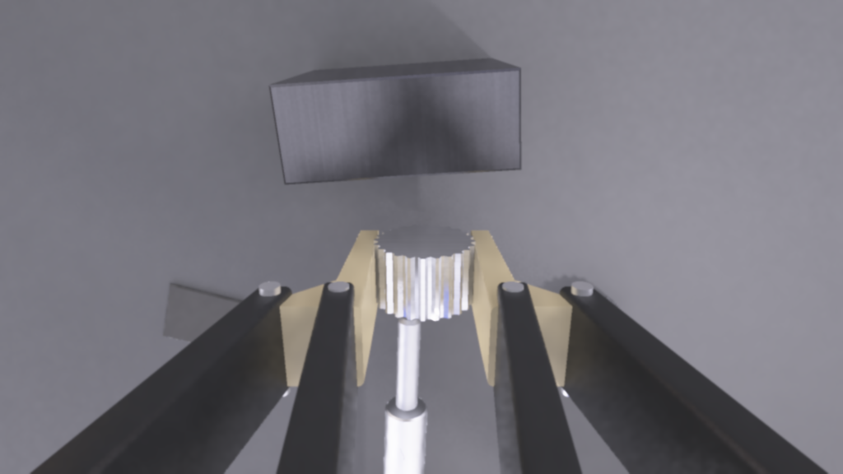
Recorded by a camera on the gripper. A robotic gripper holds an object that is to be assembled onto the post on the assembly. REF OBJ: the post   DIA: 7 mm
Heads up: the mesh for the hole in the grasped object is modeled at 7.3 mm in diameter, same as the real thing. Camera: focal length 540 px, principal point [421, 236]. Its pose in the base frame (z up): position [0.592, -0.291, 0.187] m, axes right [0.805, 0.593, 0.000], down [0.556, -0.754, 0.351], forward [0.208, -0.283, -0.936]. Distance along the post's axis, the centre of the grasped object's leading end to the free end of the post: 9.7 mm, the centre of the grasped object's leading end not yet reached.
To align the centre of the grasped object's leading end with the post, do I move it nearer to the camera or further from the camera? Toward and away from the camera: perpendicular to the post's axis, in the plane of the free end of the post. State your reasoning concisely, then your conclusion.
Leading end at [424, 297], post at [409, 316]
Gap along the axis ≈ 9.7 mm
Pushed straight on, it lands at [423, 326]
Its miss has a component of 9.1 px nearer to the camera
Scale that way ≈ 1.64 px/mm
Offset = 9.1 / 1.64 = 5.5 mm
Final answer: further
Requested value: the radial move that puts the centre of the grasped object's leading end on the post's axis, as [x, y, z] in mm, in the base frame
[-3.4, -2.3, -5.6]
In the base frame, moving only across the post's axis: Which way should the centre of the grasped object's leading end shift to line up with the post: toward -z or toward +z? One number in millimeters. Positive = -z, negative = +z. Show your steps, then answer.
Move to the right ≈ -4.2 mm, along [0.83, 0.56, 0.01]
Move further from the camera ≈ 5.6 mm, along [0.01, 0.01, -1.00]
z: -4.2 × 0.01 + 5.6 × -1.0 = -5.6 mm
Final answer: +5.6
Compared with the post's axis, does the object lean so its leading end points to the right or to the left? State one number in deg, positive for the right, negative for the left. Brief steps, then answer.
Leading end at [424, 297]
10 mm back along its center line: [424, 265]
If it were straight, that would be at [425, 266]
The difference has a component of 1.4 px to the left
At about 3.5 px/mm, that's 1.4 / 3.5 = 0.4 mm
Its tail end leans asin(0.4 / 10) = 2° that way, so its leading end points to the right
Final answer: +2
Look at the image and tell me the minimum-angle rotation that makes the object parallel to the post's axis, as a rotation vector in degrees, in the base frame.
[1, 1, -2]
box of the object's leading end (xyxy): [379, 279, 469, 318]
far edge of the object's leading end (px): [424, 279]
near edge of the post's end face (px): [409, 320]
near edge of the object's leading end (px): [424, 318]
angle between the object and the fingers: 90 degrees
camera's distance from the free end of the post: 16.8 cm
